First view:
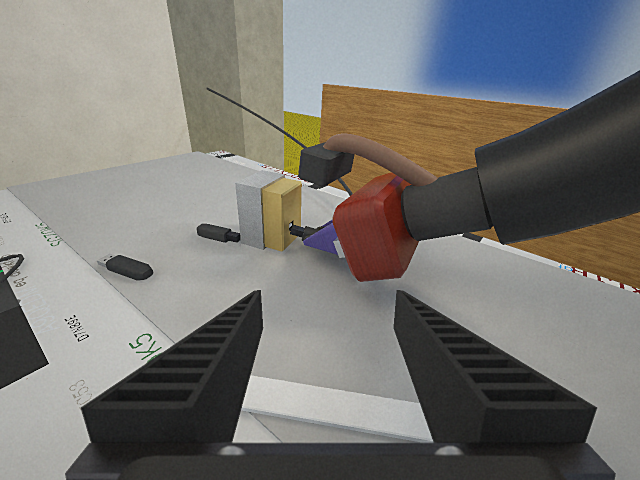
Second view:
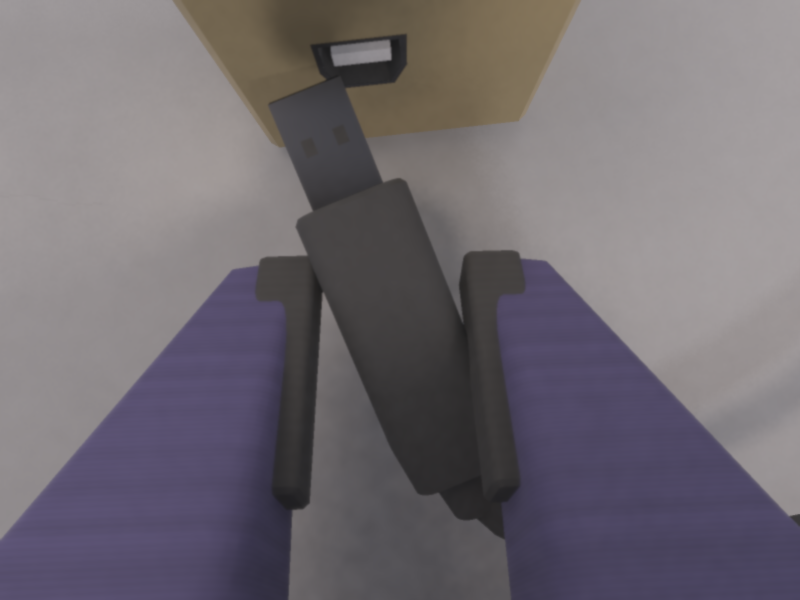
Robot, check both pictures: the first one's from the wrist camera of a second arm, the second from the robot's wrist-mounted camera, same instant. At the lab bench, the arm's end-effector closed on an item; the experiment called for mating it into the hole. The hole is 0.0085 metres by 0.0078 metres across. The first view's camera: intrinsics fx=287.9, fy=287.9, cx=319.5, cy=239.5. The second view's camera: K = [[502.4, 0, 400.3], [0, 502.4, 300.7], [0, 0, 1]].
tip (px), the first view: (291, 229)
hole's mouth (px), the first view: (291, 226)
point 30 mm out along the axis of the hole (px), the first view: (319, 233)
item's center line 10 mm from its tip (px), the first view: (301, 232)
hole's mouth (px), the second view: (362, 64)
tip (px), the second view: (307, 98)
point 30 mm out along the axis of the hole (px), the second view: (390, 335)
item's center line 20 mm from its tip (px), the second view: (377, 268)
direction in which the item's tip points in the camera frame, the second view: [-0.38, -0.92, -0.11]
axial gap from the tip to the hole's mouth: 3 mm
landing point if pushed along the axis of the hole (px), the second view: (305, 70)
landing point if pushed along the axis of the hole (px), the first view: (288, 228)

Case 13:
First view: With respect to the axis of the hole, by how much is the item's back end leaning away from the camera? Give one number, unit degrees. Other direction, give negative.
20.0

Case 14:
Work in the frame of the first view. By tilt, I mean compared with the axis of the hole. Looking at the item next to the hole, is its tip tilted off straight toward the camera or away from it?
Its tip is tilted off toward the camera.

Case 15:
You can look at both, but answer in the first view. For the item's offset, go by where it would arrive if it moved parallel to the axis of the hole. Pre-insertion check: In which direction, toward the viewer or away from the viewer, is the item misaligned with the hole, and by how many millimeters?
Toward the viewer, 5 mm

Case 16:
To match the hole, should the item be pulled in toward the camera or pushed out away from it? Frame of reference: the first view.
Pushed out

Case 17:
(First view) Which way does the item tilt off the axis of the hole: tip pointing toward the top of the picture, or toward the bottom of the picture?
up

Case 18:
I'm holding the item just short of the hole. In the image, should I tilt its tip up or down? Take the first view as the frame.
Down

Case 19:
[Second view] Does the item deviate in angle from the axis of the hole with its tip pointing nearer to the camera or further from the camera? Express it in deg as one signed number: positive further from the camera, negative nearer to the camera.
-10.5

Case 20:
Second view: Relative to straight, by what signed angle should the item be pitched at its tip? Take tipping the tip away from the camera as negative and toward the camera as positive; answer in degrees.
-10.5°
